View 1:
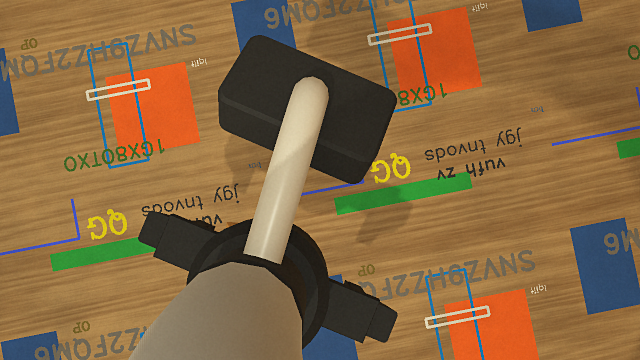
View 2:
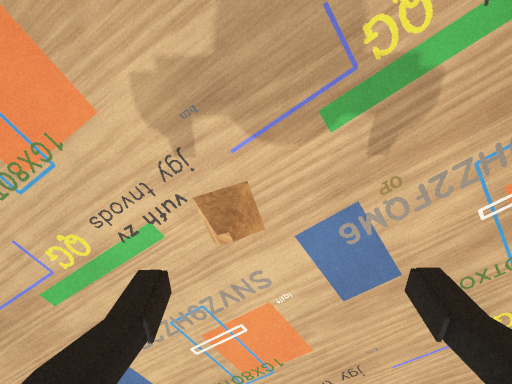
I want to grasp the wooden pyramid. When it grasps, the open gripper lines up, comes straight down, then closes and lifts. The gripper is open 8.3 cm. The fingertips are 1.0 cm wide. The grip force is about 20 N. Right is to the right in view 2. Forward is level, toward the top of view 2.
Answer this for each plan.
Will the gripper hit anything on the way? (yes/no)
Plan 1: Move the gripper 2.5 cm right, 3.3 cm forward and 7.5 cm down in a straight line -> yes
